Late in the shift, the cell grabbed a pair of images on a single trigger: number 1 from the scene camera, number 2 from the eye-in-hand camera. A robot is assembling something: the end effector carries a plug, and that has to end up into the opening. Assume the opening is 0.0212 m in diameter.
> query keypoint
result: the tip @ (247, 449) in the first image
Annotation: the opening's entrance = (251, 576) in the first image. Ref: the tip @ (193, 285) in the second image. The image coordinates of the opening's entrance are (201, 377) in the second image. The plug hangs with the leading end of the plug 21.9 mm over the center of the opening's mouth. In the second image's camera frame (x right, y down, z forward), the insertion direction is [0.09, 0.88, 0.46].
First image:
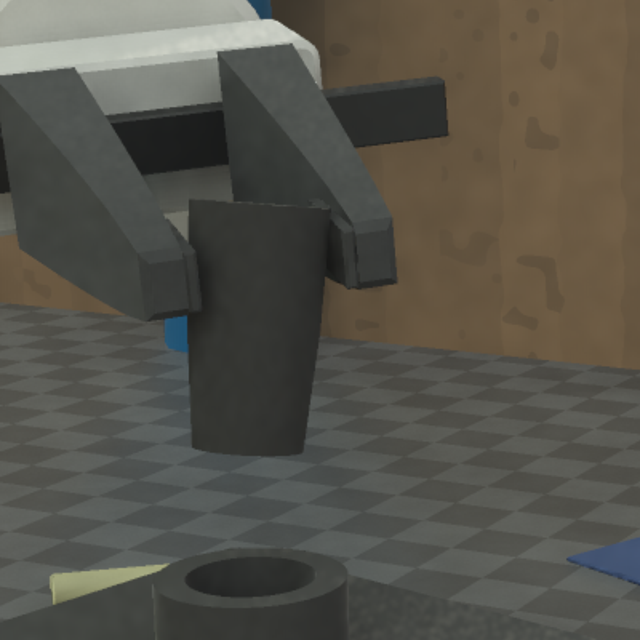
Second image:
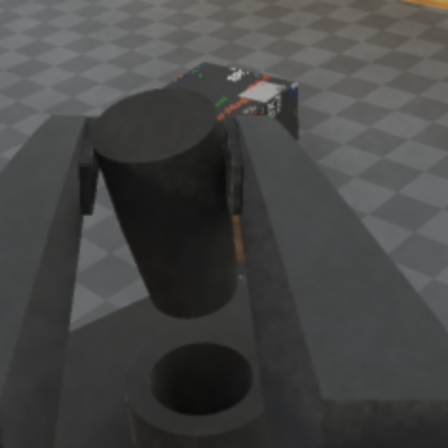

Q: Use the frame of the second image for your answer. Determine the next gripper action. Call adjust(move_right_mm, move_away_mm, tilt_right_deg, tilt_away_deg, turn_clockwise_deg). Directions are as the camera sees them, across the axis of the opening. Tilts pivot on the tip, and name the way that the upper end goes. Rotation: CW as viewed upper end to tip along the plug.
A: adjust(-0.2, -1.9, 6, 6, 0)
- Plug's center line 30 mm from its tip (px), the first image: (257, 260)
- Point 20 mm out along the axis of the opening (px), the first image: (246, 457)
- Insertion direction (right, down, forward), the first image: [-0.01, 0.97, 0.25]
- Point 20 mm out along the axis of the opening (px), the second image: (193, 299)
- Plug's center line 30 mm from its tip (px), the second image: (163, 164)
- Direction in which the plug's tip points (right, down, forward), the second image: [0.20, 0.81, 0.55]
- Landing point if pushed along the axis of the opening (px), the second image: (201, 370)
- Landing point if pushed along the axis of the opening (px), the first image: (252, 580)
